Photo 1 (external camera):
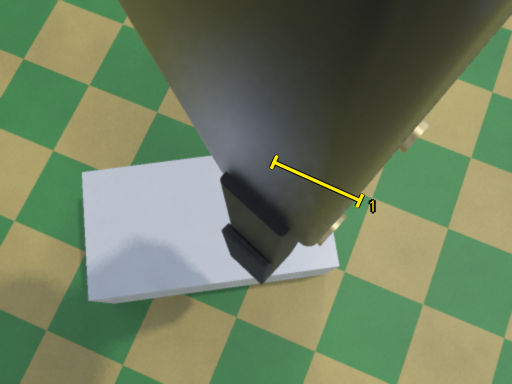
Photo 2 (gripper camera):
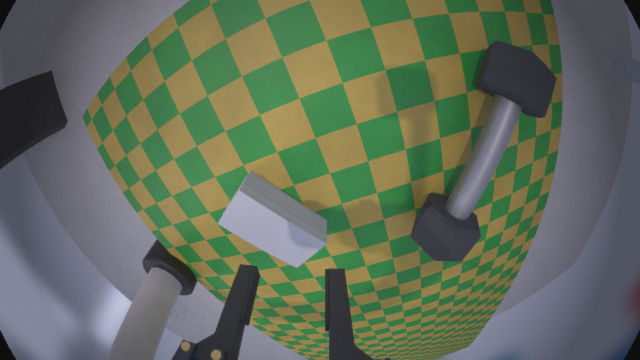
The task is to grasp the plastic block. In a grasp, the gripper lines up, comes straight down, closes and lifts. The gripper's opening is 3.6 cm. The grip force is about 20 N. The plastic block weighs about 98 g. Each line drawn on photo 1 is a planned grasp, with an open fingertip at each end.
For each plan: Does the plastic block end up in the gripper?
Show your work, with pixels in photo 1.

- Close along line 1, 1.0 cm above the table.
Open fingertips: (274, 162) and (359, 200)
Way in: a finger hits the plastic block at (267, 153).
Answer: No
